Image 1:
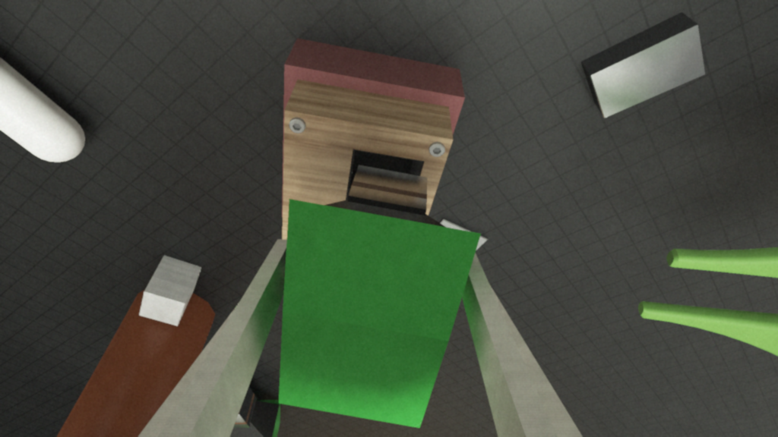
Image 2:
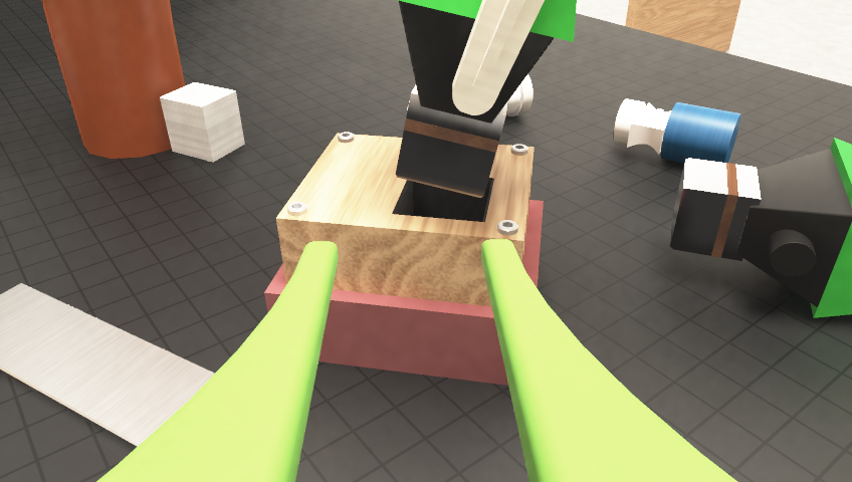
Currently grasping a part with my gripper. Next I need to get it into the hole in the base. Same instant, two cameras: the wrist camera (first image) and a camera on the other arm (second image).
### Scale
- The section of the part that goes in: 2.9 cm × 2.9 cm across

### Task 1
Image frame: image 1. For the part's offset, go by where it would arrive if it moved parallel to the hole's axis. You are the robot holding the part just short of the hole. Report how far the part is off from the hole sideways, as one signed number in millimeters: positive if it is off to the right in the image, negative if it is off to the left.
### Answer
+3 mm

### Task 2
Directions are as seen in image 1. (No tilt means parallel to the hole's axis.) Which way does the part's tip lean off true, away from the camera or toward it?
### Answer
Away

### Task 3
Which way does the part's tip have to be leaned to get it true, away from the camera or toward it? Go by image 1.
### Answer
Toward

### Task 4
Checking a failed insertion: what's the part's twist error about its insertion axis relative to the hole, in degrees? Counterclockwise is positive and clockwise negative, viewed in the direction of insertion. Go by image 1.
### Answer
2°

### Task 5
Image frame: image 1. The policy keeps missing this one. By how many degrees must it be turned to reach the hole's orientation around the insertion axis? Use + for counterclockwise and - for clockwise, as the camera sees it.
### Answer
-2°

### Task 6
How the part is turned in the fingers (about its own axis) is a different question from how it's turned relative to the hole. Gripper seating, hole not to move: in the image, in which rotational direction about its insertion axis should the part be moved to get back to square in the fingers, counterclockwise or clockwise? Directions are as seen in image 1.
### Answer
Counterclockwise

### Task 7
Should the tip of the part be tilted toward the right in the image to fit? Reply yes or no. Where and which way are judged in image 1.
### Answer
no
